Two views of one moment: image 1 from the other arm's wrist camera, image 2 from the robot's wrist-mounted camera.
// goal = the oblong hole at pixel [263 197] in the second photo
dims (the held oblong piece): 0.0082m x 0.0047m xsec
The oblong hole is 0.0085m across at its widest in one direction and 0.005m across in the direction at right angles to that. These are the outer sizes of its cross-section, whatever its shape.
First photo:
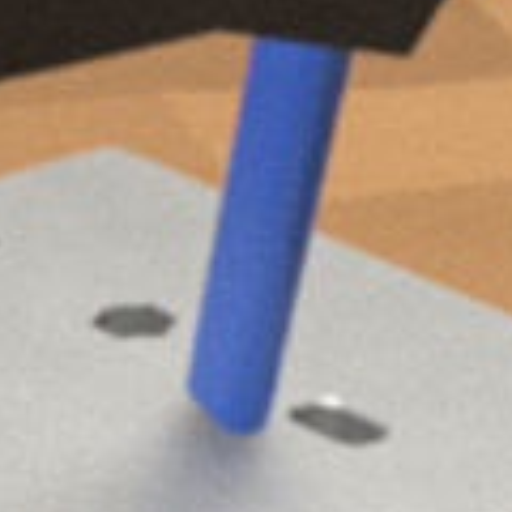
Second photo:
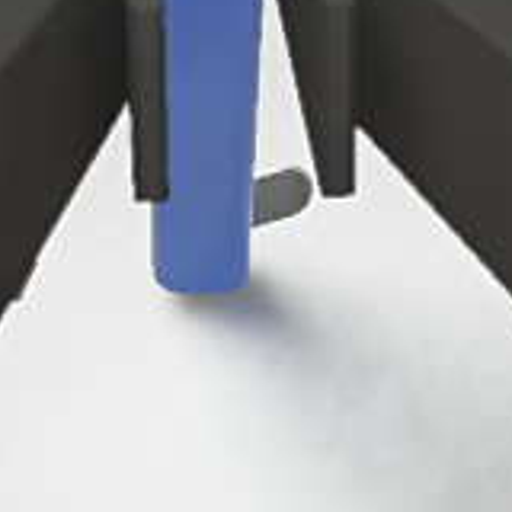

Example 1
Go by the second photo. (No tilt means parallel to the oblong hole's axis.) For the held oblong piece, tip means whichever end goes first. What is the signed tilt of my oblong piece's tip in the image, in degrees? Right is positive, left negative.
-15°
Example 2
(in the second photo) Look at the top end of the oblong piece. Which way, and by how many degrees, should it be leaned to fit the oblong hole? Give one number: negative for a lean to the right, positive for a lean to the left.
+15°
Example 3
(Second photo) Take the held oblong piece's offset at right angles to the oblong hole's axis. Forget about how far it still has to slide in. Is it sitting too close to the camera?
Yes
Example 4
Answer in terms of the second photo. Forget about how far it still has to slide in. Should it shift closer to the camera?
No
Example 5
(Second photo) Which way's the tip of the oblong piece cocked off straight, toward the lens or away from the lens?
Away
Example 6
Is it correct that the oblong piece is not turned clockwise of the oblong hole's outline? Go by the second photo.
No
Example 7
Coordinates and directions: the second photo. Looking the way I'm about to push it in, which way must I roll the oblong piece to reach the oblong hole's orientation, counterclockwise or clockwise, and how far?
Counterclockwise, 5°.
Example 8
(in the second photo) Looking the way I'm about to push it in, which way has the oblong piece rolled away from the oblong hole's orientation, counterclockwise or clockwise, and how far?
Clockwise, 5°.
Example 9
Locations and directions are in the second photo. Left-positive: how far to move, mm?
-7 mm
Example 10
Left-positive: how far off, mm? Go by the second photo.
7 mm
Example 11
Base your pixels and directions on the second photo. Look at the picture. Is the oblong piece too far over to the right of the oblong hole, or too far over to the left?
left
